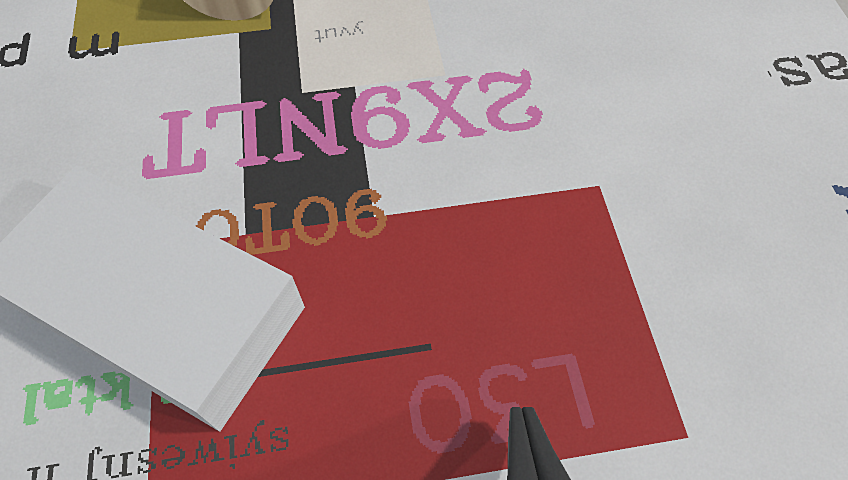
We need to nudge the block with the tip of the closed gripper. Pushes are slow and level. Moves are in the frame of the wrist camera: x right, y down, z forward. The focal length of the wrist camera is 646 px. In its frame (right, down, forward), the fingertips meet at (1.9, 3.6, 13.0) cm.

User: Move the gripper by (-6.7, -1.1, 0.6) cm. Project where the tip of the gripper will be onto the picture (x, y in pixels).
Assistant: (195, 358)

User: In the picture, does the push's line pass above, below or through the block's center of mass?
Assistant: Below it

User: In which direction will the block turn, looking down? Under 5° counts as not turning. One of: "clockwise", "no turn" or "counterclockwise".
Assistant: clockwise
